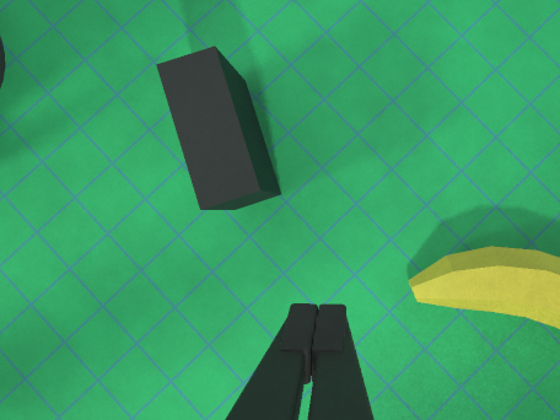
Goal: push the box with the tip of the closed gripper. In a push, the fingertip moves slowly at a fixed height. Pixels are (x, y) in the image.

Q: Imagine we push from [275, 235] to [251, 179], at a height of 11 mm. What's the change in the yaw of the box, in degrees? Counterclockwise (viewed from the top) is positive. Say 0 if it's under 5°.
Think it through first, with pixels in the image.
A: In the image, it goes mostly up.
The center of mass is at [225, 136]. Projected to the push's height, it's at [235, 142].
The push's line passes through the center of mass.
Pushing up, through the center of mass, slides it with almost no turn.
Answer: 0
